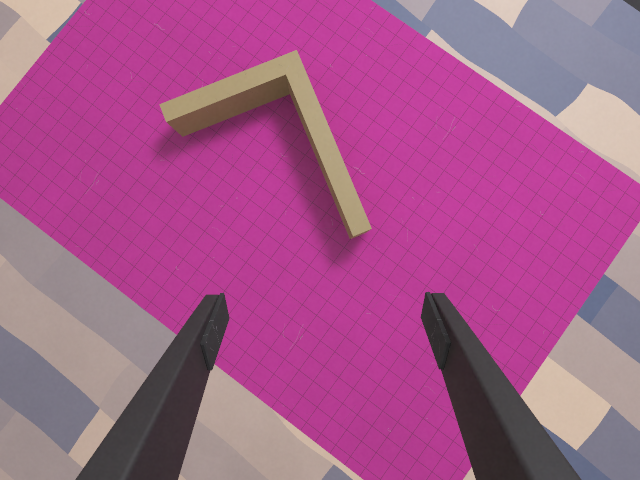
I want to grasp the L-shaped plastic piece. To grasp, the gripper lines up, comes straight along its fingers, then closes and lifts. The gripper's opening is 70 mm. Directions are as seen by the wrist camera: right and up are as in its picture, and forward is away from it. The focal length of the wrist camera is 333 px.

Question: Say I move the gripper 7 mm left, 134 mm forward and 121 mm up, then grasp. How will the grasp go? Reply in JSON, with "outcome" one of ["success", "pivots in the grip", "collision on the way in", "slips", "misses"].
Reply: {"outcome": "success"}

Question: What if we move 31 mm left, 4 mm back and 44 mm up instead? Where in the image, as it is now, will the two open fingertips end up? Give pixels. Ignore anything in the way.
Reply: (135, 181) and (337, 179)

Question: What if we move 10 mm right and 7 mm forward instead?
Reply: (258, 301) and (443, 300)

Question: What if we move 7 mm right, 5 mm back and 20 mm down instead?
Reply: (244, 366) and (447, 365)

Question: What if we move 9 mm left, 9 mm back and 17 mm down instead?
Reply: (191, 361) and (402, 360)
